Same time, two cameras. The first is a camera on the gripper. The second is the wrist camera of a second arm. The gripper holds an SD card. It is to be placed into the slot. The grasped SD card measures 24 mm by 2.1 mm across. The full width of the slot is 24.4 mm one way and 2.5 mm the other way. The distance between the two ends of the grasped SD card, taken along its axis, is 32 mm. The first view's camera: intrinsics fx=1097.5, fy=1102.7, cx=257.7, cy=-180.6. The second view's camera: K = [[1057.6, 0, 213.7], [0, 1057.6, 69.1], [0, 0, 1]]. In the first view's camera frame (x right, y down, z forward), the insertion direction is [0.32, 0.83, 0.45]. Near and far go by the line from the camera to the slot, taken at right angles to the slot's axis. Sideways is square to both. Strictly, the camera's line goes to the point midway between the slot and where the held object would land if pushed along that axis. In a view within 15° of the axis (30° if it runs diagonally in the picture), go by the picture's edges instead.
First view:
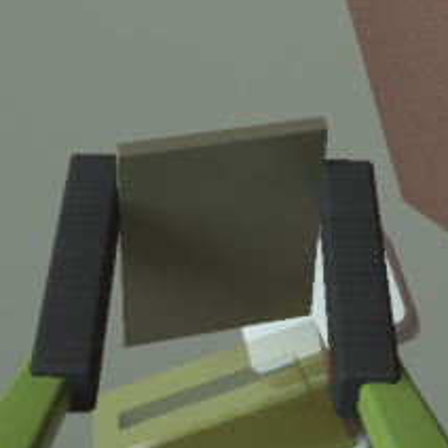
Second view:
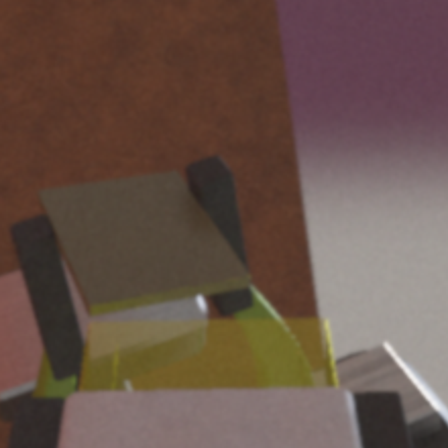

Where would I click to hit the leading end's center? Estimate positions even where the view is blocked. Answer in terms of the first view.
[217, 325]

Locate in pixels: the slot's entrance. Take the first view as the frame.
[206, 390]

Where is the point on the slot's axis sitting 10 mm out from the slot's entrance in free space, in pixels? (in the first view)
[179, 342]

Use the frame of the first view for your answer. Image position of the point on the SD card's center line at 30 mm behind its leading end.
[223, 148]

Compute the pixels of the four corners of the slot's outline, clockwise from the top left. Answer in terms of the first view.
[118, 412], [293, 350], [296, 367], [118, 430]

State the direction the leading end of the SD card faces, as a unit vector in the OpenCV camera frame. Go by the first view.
[-0.04, 0.88, 0.47]

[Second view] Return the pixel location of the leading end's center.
[172, 296]

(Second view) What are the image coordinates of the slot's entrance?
[208, 347]

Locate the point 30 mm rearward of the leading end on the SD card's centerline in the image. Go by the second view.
[111, 191]

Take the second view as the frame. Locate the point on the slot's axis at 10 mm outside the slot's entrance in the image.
[207, 298]

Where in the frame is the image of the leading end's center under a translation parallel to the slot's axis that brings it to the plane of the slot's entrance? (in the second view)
[170, 341]

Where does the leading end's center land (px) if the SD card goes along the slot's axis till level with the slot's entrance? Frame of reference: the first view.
[241, 369]

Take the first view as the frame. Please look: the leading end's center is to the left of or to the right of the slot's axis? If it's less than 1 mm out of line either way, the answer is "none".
Right

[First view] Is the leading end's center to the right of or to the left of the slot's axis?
Right

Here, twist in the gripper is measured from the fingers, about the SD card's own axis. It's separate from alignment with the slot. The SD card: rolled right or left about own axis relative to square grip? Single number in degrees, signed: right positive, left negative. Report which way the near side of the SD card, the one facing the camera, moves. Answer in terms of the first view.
12

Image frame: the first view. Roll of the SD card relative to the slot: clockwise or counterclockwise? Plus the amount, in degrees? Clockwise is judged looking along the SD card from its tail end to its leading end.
Counterclockwise, 5°

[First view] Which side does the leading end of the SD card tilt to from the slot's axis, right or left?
Left

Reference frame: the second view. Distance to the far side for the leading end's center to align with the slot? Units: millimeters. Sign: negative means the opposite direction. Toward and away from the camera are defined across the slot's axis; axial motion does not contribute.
1.1

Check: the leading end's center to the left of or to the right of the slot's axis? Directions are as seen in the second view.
Left
